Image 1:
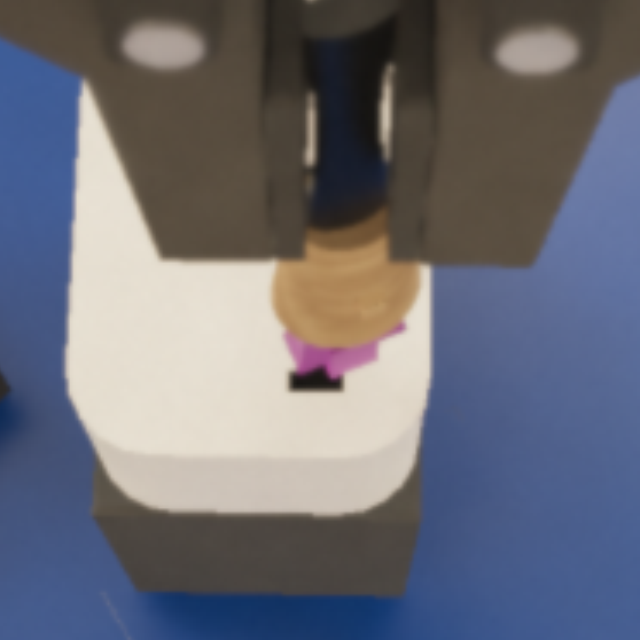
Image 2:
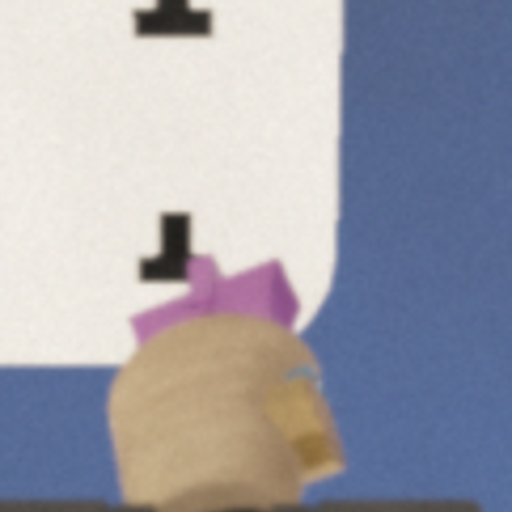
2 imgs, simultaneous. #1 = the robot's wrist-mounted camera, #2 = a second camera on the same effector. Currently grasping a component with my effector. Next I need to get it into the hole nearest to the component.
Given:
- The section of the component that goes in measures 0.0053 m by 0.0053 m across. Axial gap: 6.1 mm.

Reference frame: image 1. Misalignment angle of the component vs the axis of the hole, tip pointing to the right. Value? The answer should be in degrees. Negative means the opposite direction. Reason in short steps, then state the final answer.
Tip at (344, 348)
50 mm back along its center line: (348, 133)
If it were straight, that would be at (349, 148)
The difference has a component of 1.1 px to the left
At about 12.98 px/mm, that's 1.1 / 12.98 = 0.1 mm
Its tail end leans asin(0.1 / 50) = 0° that way
=> 0
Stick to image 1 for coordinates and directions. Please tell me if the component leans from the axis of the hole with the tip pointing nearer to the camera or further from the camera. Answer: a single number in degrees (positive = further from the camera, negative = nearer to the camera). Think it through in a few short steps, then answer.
If it were straight, the component would be seen about 18° from end-on
It's seen about 19° from end-on
Its tail end leans 19 - 18 = 1° further from the camera, so its tip points nearer to the camera
=> -1
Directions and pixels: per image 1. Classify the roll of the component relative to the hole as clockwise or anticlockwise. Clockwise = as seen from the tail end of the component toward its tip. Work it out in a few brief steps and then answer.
Across its tip, its midline runs from (321, 357) to (368, 338)
Matched to the hole, that would run from (319, 347) to (370, 348)
So it's rolled about 24° anticlockwise
=> Anticlockwise
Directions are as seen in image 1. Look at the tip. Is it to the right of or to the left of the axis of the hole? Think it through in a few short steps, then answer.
Tip at (344, 348), hole at (316, 365)
Gap along the axis ≈ 6.1 mm
Pushed straight in, it lands at (344, 365)
Its miss has a component of 28.4 px to the right
Scale that way ≈ 9.32 px/mm
Offset = 28.4 / 9.32 = 3.0 mm
=> Right
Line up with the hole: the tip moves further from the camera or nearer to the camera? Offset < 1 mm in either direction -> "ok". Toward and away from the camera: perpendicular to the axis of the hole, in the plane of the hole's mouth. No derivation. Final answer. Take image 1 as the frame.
ok
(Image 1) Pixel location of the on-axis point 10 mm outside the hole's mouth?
(315, 335)
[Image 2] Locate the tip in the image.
(215, 283)
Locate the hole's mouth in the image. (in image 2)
(175, 247)
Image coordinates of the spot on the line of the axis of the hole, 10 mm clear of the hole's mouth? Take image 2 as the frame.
(173, 307)
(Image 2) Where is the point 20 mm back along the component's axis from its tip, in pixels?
(214, 411)
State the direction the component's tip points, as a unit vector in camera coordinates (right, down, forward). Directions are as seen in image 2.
[0.00, -0.43, 0.90]
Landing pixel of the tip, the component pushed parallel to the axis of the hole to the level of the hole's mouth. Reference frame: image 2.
(215, 248)
